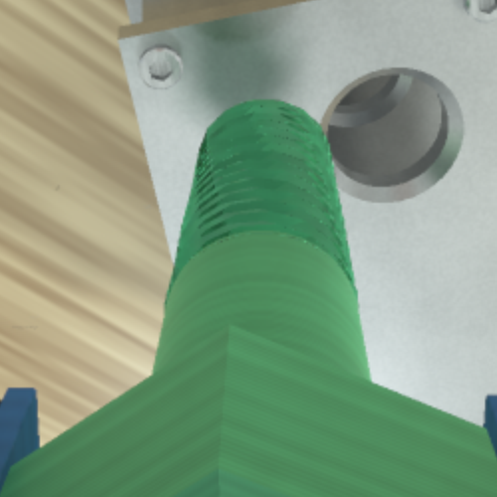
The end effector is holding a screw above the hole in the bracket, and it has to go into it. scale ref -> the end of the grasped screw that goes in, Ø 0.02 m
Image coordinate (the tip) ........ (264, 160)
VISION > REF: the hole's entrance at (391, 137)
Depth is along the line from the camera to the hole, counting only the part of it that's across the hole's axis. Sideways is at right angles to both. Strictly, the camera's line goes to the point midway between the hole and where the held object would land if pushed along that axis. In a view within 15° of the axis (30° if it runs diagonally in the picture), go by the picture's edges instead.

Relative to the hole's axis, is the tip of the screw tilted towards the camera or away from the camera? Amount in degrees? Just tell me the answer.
Away, 9°
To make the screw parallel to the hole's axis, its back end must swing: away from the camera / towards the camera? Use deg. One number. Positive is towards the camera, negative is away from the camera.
-9
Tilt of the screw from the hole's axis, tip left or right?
Right
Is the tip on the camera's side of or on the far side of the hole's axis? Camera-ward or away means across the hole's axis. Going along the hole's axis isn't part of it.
Camera's side
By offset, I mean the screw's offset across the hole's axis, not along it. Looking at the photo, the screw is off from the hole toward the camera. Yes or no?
Yes
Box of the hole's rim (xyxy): [329, 79, 452, 192]
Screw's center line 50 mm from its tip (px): (262, 333)
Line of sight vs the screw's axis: 20°
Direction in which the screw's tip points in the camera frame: [0.01, -0.26, 0.97]
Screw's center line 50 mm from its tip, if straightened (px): (324, 386)
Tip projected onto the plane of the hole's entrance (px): (253, 120)
